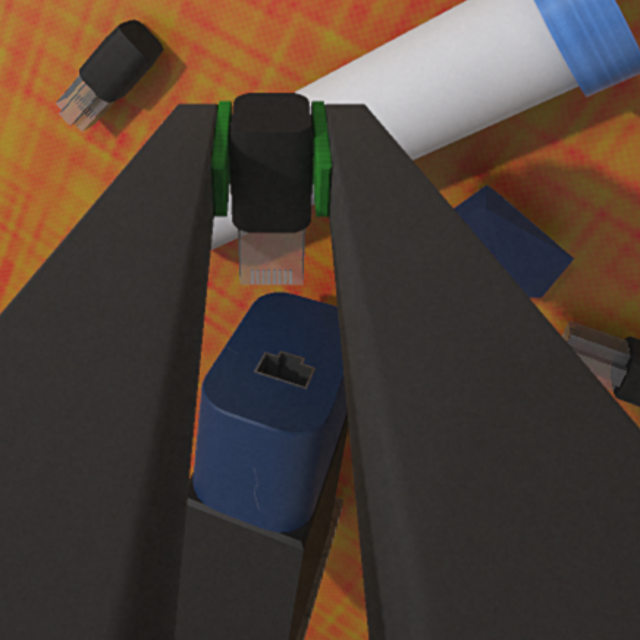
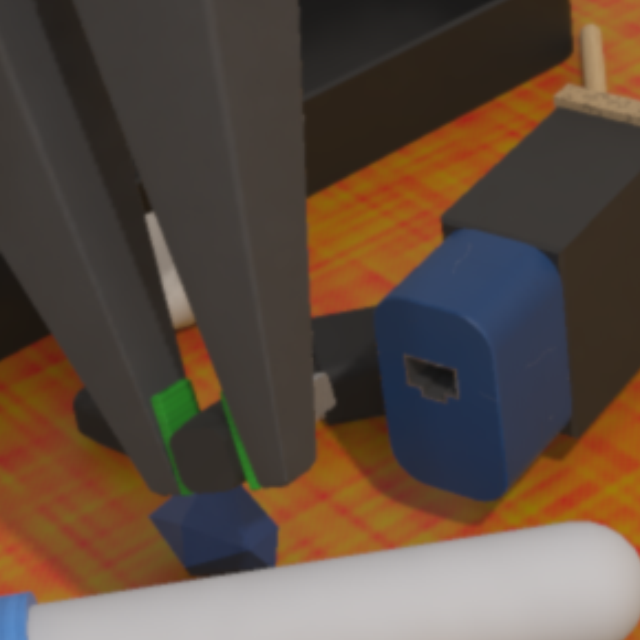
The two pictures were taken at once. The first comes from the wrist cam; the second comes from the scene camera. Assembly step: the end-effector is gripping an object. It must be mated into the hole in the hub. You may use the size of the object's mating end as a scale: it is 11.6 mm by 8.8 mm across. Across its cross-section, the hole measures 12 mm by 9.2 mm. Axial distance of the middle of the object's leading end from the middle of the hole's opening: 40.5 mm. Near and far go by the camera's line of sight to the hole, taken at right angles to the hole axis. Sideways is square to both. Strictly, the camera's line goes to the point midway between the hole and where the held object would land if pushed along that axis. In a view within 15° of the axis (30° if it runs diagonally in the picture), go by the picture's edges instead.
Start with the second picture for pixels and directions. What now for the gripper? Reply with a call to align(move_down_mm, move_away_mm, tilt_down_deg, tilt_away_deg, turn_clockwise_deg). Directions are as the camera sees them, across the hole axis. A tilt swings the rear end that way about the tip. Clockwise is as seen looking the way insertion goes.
align(15.6, 18.4, 6, 11, 19)
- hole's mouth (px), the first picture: (285, 370)
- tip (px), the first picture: (271, 273)
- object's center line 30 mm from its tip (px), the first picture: (271, 137)
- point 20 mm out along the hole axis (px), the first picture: (295, 298)
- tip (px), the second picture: (307, 390)
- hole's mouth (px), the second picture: (431, 376)
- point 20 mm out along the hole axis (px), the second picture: (379, 429)
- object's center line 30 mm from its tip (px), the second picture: (217, 450)
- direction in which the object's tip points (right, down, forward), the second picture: [0.40, -0.35, 0.85]
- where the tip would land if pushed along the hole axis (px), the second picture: (420, 282)
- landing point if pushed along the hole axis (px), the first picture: (250, 441)

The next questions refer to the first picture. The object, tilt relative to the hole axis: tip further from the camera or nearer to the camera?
further

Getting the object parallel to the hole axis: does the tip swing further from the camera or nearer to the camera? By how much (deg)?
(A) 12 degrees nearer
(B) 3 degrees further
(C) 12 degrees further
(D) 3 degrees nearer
A
